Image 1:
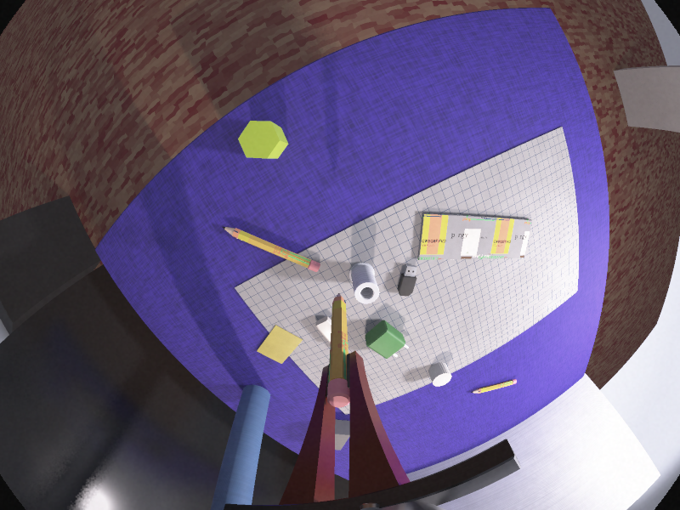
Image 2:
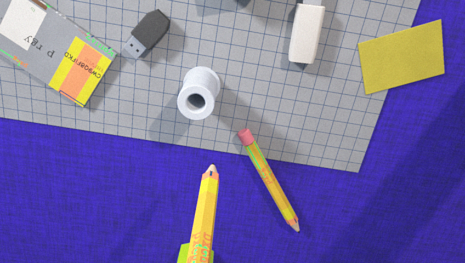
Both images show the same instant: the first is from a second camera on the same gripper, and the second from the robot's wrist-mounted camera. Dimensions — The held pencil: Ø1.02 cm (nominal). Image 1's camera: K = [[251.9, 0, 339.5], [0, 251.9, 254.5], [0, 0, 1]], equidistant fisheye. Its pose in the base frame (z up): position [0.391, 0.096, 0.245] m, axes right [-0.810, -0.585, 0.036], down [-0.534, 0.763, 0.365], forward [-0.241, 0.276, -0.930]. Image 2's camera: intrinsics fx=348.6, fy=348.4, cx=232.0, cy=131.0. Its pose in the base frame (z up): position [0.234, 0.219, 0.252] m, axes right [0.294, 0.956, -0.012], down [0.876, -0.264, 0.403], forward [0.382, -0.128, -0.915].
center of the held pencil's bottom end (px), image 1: [339, 293]
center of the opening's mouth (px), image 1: [366, 293]
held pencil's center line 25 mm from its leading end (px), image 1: [339, 308]
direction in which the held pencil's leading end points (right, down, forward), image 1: [0.00, -0.29, 0.96]
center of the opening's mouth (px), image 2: [195, 103]
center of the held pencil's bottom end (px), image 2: [213, 163]
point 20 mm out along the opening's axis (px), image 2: [192, 114]
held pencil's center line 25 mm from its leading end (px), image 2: [209, 189]
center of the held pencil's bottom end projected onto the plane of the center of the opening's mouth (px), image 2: [215, 144]
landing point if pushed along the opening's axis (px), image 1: [338, 278]
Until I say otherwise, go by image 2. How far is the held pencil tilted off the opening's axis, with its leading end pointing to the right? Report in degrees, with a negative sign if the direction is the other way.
0
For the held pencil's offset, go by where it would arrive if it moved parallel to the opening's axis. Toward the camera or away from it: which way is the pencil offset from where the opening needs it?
Away
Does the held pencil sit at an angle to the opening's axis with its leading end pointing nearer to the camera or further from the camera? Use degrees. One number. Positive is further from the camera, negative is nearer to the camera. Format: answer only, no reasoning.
-5
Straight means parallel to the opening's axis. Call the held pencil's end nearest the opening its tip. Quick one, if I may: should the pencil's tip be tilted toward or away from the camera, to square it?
Away
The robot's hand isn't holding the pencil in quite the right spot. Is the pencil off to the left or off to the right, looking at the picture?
It's off to the right.
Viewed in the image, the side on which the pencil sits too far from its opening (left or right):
Right
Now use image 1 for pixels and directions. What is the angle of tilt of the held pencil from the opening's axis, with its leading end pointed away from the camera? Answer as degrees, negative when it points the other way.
5
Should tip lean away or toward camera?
toward
